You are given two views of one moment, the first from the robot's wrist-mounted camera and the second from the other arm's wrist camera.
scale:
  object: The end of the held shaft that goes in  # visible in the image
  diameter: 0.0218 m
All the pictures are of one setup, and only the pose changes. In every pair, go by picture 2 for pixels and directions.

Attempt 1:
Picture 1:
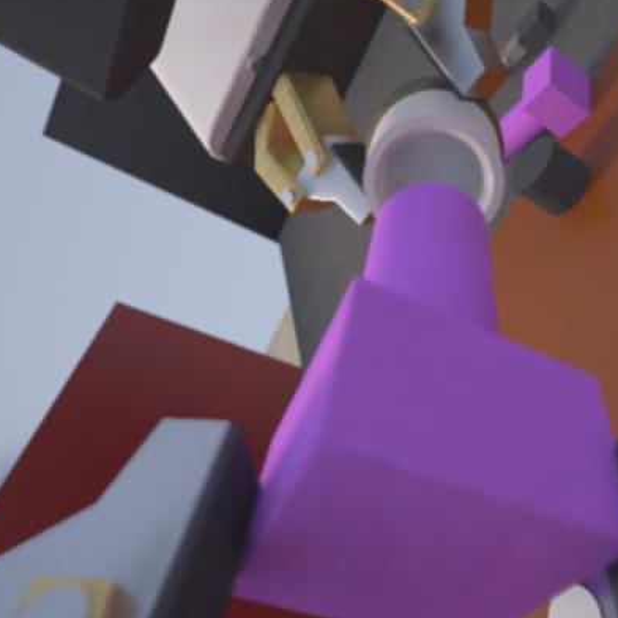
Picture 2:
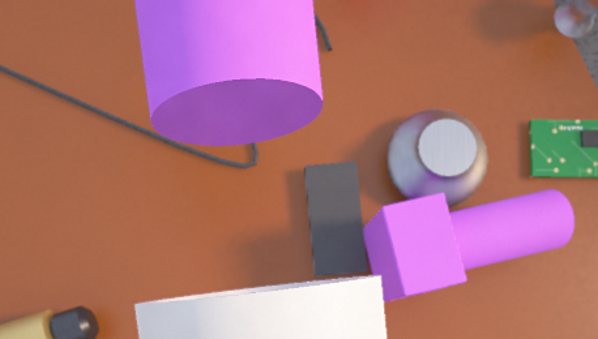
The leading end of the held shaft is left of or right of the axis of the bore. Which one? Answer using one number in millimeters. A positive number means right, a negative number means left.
0.0
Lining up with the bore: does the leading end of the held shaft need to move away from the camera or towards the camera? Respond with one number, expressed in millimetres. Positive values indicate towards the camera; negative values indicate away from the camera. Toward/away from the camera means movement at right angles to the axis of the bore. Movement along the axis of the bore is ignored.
0.0

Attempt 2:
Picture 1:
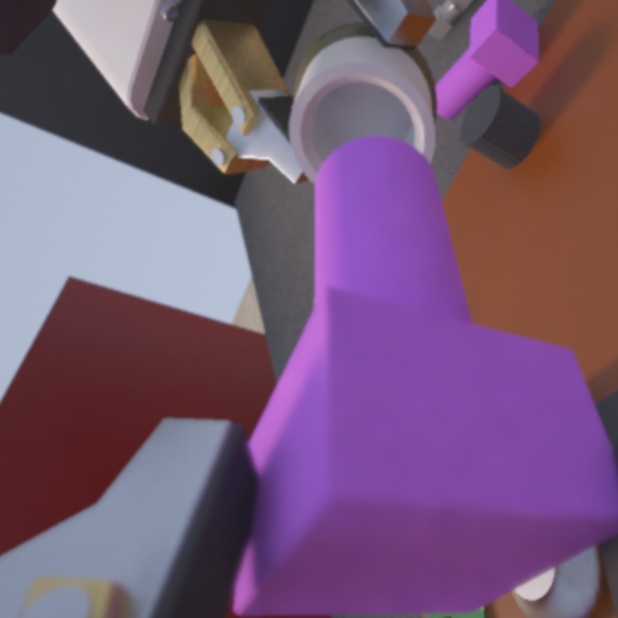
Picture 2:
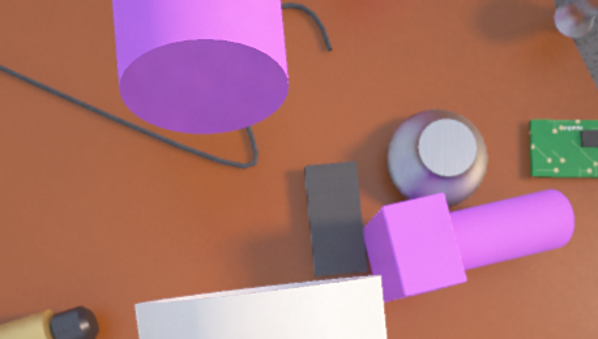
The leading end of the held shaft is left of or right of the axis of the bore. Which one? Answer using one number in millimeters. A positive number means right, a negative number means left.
-3.7
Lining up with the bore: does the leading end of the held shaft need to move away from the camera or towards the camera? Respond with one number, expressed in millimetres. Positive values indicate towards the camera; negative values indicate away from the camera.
2.1
